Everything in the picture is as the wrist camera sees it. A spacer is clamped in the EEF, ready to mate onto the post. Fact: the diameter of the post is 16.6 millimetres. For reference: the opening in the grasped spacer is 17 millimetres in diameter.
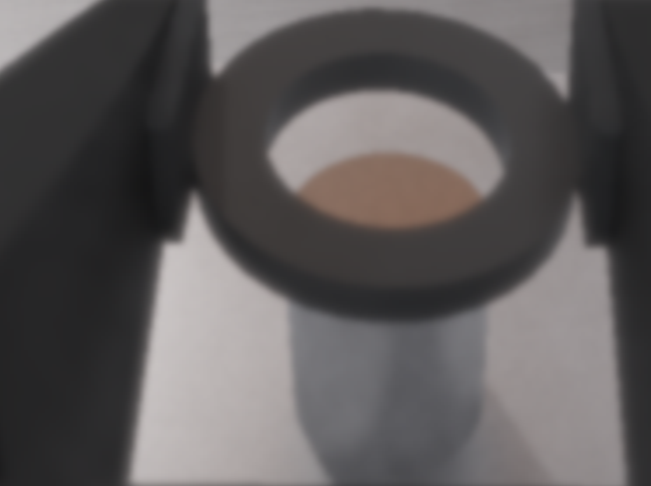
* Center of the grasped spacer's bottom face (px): [385, 174]
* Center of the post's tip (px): [387, 226]
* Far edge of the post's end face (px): [386, 152]
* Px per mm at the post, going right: 12.8
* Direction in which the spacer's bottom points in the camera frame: [-0.08, 0.74, 0.66]
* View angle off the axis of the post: 43 degrees
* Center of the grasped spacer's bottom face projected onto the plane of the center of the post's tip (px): [386, 276]

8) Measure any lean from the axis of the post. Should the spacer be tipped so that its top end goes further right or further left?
left

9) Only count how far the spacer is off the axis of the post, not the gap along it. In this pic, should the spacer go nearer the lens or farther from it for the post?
Farther

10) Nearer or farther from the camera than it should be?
nearer
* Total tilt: 4 degrees
